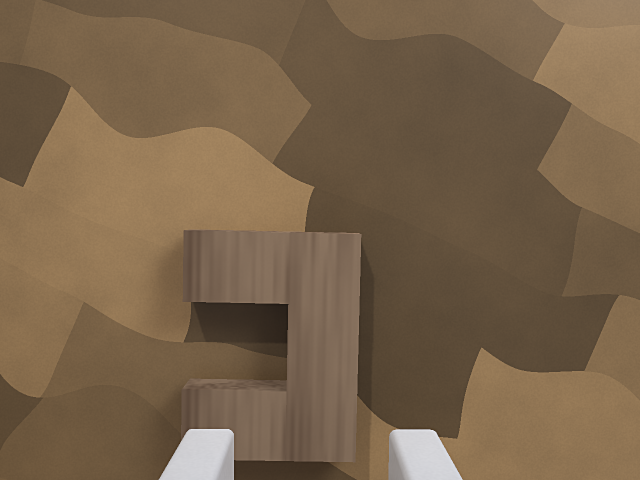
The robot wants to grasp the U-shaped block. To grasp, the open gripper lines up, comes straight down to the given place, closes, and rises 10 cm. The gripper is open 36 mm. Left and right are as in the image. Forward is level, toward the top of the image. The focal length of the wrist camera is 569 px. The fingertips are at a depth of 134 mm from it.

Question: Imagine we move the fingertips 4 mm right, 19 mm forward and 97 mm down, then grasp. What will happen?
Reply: A finger hits the U-shaped block on the way in.

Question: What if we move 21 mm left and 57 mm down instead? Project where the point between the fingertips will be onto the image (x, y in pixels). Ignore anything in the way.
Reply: (250, 392)

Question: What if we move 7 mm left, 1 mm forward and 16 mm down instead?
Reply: (286, 438)
